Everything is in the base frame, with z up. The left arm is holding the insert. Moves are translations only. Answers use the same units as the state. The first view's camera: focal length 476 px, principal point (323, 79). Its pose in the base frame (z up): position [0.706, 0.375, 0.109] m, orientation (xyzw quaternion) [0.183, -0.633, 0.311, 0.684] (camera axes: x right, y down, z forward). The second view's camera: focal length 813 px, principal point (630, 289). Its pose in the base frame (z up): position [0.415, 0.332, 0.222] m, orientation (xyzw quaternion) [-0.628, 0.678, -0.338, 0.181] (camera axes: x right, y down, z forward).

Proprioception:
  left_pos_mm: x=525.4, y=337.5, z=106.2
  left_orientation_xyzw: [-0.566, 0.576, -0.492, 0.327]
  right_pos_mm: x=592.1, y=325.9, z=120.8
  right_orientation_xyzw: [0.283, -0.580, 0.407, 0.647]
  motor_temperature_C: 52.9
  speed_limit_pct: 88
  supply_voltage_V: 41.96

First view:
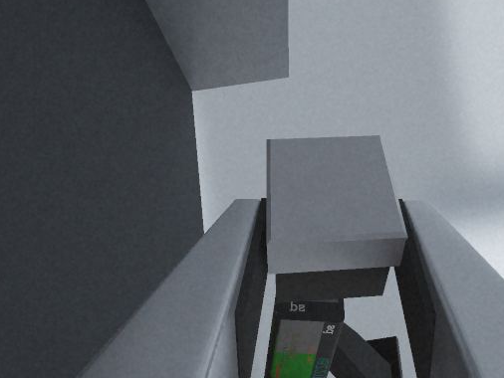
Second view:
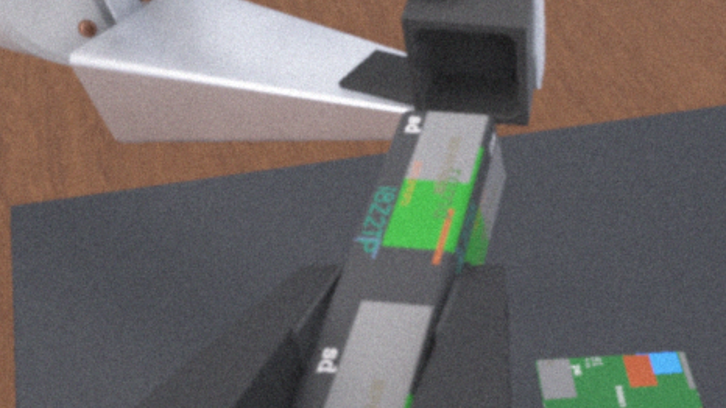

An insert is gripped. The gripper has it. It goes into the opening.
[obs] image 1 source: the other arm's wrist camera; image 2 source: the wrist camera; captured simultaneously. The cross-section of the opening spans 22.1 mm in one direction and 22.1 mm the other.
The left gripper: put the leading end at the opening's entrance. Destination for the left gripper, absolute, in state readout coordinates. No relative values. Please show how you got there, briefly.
Now at x=525.4, y=337.5, z=106.2
Move by x=20.5, y=-2.8, z=4.7
x: 525.4 + 20.5 = 545.9
y: 337.5 - 2.8 = 334.7
z: 106.2 + 4.7 = 110.9
Final answer: x=545.9, y=334.7, z=110.9
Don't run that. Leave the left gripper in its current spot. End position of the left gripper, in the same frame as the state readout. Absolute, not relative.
x=525.4, y=337.5, z=106.2
